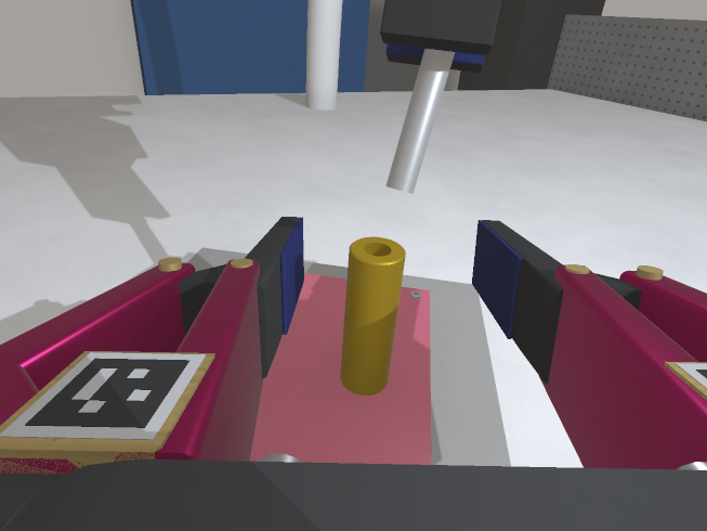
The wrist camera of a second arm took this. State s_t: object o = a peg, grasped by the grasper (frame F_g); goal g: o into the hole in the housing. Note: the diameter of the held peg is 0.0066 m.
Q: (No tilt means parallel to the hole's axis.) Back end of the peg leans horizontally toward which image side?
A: Right
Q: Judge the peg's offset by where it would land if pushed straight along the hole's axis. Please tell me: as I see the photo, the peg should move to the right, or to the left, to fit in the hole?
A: To the left
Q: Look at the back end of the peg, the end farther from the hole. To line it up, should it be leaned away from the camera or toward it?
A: Toward it
